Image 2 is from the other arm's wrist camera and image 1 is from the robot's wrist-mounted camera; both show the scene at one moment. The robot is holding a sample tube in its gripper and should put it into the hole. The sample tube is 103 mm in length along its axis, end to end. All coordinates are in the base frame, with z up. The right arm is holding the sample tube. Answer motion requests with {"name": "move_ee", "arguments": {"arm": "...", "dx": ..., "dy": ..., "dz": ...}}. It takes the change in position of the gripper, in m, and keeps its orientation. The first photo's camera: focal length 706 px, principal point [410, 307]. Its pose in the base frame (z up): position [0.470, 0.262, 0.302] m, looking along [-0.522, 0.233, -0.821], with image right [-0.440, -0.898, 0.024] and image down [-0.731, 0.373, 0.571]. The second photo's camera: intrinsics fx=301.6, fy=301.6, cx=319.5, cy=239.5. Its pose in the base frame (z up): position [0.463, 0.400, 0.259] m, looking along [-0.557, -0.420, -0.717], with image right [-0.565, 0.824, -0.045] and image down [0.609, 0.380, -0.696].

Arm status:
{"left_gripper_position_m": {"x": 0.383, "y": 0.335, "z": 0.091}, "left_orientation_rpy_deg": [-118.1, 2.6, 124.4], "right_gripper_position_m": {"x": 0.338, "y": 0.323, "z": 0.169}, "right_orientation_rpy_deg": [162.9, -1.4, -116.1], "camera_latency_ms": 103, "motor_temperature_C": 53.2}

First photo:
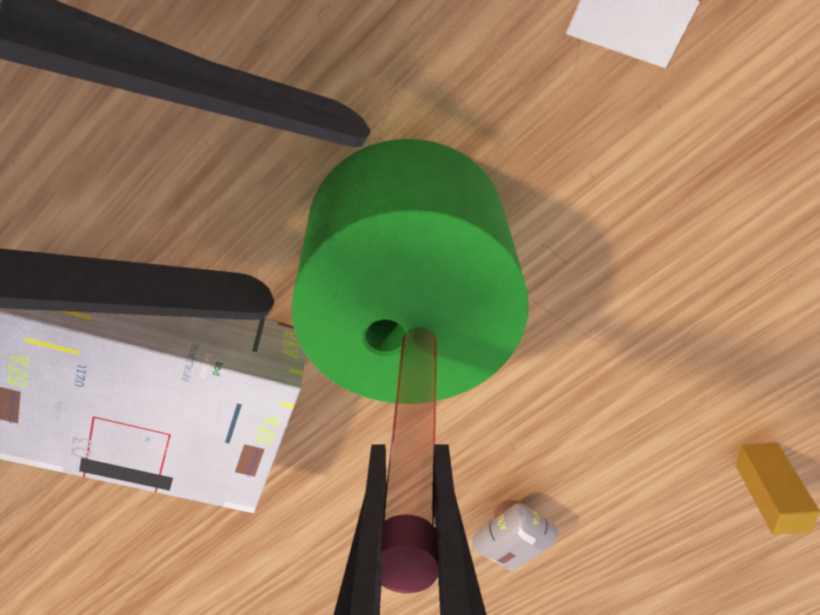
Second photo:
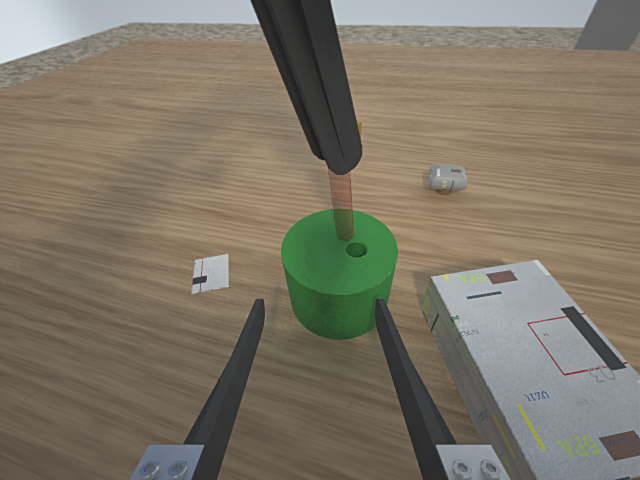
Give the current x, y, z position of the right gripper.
{"x": 0.338, "y": 0.323, "z": 0.169}

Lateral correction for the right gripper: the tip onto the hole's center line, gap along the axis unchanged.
{"name": "move_ee", "arguments": {"arm": "right", "dx": 0.004, "dy": 0.011, "dz": 0.000}}

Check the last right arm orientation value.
[162.9, -1.4, -116.1]
